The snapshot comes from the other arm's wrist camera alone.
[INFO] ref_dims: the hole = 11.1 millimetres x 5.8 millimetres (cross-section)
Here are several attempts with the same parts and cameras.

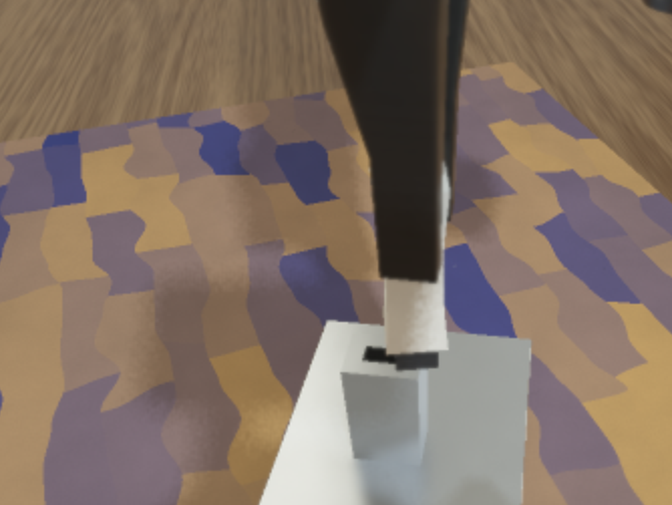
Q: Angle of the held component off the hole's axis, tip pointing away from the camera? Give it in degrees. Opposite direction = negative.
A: 3
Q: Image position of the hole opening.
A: (384, 355)
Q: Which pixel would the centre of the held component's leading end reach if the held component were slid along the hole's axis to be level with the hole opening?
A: (417, 379)
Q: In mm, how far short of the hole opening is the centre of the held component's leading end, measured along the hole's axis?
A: 6.5 mm

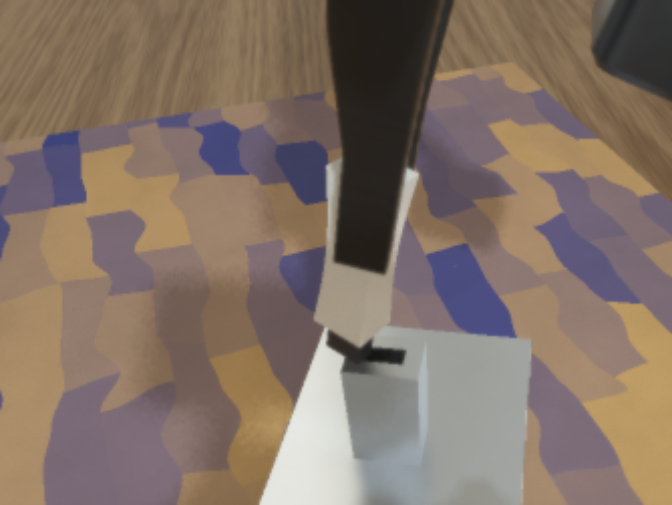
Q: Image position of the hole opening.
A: (384, 355)
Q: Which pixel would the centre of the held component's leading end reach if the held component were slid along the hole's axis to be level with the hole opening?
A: (348, 354)
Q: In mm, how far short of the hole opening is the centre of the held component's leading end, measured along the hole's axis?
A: 1.3 mm

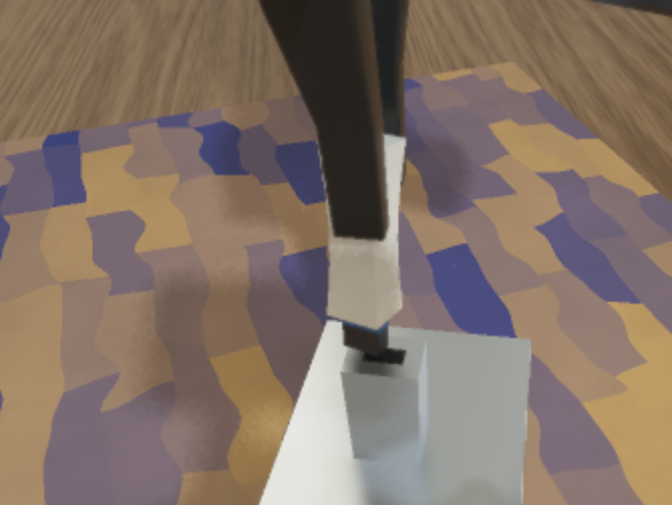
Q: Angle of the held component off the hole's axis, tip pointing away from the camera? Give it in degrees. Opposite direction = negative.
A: -11
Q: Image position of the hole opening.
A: (384, 355)
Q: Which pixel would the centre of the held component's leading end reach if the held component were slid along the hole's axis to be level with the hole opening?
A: (366, 353)
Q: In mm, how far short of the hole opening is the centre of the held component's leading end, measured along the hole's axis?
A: 2.6 mm

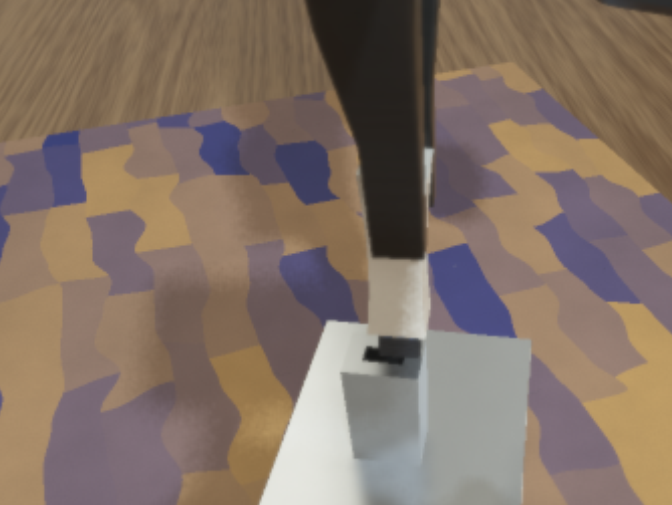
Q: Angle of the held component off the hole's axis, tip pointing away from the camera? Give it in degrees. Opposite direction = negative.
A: -1
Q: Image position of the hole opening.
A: (384, 355)
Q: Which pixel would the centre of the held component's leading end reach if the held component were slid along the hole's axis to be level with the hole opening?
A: (401, 356)
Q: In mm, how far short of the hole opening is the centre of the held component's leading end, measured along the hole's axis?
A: 2.2 mm

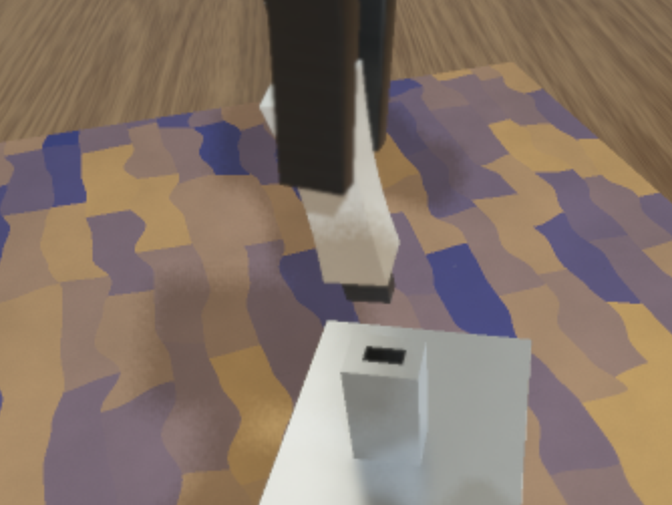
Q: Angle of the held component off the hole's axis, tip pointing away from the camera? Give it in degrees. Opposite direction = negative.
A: 8
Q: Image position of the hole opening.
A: (384, 355)
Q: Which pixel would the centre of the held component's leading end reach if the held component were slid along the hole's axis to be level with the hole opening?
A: (378, 367)
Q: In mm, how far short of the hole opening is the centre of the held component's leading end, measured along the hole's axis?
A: 24.4 mm

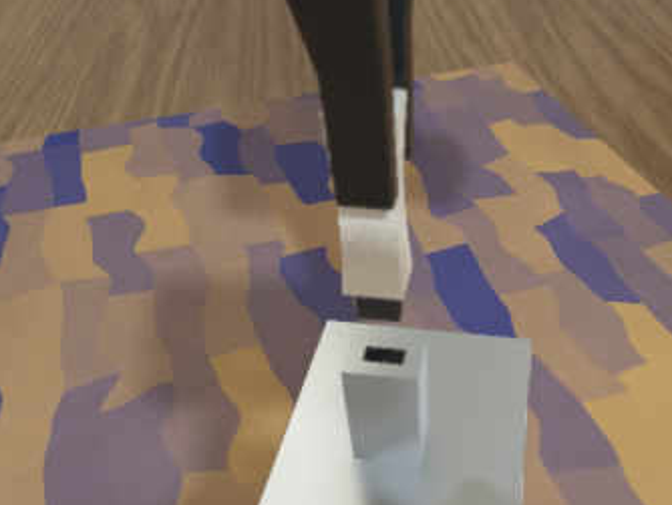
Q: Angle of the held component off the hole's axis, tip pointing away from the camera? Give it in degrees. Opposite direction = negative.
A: 0
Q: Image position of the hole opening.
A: (384, 355)
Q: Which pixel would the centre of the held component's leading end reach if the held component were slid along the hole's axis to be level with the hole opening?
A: (384, 355)
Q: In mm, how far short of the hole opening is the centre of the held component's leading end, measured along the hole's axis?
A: 14.6 mm

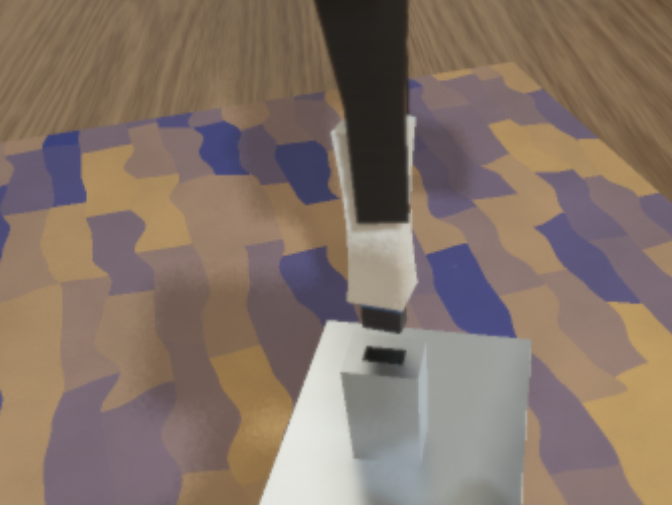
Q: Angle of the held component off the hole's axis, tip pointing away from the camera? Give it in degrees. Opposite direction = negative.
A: -5
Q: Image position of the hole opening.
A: (384, 355)
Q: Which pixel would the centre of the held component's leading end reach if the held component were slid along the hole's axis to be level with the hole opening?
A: (386, 341)
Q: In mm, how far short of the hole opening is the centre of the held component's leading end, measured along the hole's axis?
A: 5.8 mm

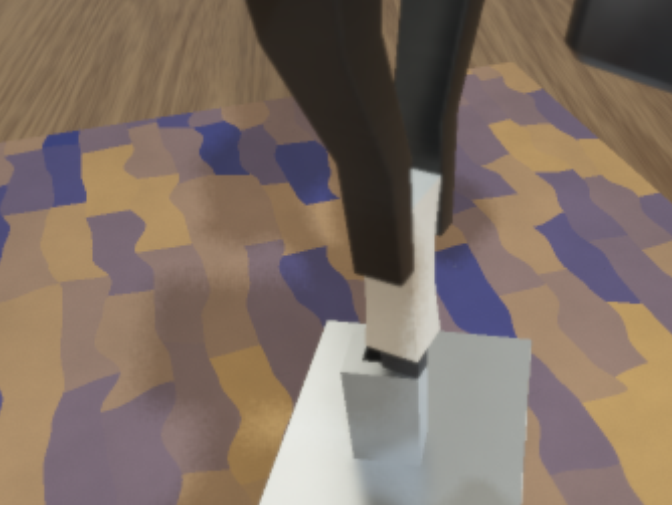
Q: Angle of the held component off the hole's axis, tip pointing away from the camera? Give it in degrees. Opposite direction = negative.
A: 0
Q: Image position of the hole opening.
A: (384, 355)
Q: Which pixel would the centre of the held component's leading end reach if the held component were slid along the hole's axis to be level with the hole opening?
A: (404, 367)
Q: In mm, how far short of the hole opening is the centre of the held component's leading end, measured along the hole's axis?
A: 0.3 mm
